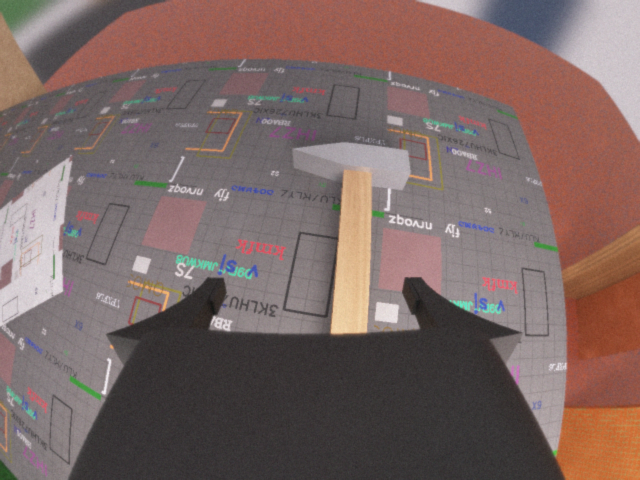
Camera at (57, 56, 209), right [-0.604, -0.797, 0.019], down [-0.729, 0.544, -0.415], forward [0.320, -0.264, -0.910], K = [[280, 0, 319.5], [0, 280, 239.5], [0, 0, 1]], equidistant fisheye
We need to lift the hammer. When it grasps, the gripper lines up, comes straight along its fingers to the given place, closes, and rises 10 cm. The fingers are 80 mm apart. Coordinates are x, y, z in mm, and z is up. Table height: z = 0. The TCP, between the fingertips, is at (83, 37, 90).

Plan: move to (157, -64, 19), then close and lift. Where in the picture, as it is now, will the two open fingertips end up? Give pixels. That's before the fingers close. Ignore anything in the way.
(311, 170) and (401, 172)

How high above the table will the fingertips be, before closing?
19 mm

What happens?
A finger hits the hammer on the way in.

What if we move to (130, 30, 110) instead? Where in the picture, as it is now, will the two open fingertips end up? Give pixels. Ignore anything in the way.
(181, 183) and (353, 179)

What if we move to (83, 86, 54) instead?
(179, 346) and (316, 354)

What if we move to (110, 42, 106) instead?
(178, 230) and (361, 229)

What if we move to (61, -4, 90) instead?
(328, 270) and (484, 266)
